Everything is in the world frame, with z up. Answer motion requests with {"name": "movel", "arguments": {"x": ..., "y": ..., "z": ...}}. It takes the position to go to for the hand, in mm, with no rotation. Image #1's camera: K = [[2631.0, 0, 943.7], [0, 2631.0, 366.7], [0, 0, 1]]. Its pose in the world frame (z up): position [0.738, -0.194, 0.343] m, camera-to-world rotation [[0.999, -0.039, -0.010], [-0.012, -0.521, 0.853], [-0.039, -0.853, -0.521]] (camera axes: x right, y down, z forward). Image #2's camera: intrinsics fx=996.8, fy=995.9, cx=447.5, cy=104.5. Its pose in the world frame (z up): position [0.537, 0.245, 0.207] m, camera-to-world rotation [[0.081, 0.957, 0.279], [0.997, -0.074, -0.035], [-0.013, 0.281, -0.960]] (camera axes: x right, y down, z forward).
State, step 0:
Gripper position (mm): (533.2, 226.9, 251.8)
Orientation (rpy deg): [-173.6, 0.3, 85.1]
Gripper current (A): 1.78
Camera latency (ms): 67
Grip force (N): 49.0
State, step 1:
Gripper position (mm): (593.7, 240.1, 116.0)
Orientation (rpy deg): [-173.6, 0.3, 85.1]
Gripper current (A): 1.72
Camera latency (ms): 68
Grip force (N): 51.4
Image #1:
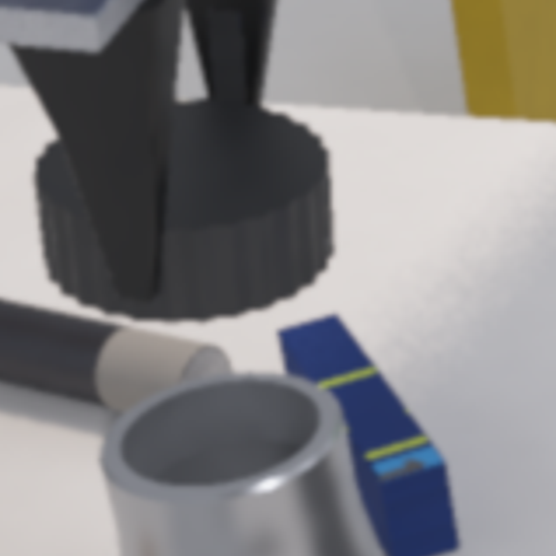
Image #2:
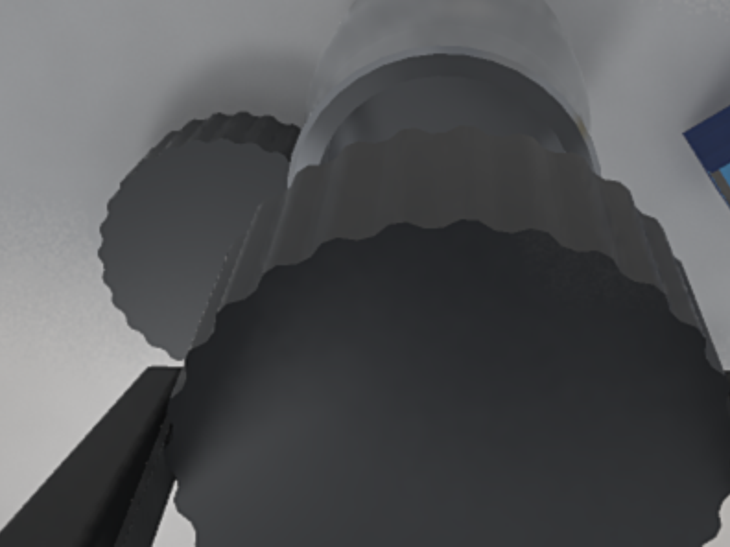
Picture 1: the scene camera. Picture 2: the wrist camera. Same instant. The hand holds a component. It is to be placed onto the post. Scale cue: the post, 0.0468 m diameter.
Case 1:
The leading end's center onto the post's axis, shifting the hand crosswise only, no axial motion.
{"name": "movel", "arguments": {"x": 592.4, "y": 238.7, "z": 116.0}}
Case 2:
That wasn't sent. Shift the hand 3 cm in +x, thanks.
{"name": "movel", "arguments": {"x": 623.7, "y": 240.1, "z": 116.0}}
